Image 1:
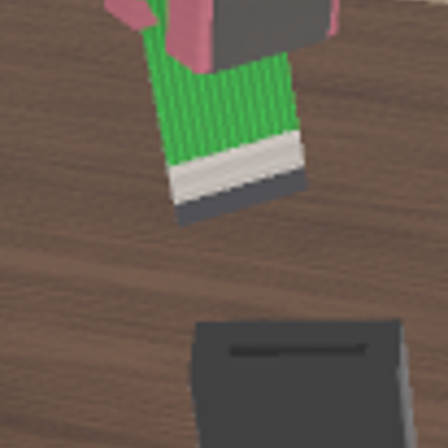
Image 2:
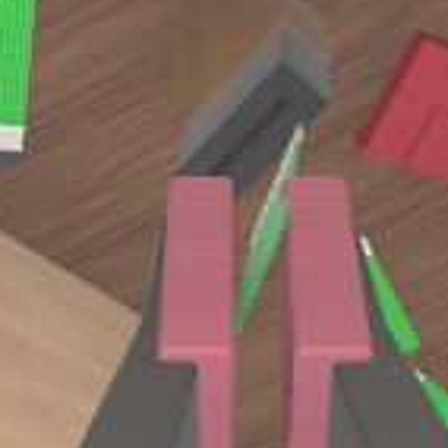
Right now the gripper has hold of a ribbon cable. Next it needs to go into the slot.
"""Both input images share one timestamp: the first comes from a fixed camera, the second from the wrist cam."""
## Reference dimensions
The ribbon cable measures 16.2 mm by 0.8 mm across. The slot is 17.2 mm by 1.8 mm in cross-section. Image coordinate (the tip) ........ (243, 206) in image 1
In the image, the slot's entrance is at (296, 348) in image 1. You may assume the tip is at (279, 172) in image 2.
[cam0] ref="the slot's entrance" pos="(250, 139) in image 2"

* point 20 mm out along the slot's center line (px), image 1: (280, 226)
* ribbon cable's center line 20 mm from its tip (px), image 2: (270, 216)
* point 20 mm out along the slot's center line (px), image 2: (244, 181)

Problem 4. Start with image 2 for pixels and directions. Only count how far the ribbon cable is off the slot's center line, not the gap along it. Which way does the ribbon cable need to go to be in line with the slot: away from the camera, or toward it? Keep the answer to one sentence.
It needs to go away from the camera.

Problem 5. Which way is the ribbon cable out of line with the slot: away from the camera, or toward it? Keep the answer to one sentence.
It is out of line toward the camera.
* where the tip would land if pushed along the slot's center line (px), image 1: (260, 335)
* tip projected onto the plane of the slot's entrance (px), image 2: (282, 129)

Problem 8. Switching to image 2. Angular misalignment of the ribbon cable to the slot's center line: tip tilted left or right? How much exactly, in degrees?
3 degrees right

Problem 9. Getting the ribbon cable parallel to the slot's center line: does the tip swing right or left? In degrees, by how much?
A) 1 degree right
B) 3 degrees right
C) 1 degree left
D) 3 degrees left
D

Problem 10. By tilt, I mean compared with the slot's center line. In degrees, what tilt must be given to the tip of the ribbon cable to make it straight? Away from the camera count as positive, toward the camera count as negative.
-3°

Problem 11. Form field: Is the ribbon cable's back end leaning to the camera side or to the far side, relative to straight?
The back end leans 3° to the camera side.

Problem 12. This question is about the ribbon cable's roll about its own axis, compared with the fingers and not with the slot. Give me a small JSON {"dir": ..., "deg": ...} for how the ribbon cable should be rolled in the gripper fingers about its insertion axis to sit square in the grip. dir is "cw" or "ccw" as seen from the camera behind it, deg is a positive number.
{"dir": "ccw", "deg": 21}
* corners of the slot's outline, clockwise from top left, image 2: (283, 97), (291, 105), (219, 180), (210, 173)

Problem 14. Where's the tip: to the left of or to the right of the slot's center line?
right
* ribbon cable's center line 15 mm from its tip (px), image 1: (227, 116)

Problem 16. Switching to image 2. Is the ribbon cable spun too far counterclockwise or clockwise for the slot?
Counterclockwise
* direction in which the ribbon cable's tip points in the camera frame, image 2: [0.11, -0.29, 0.95]
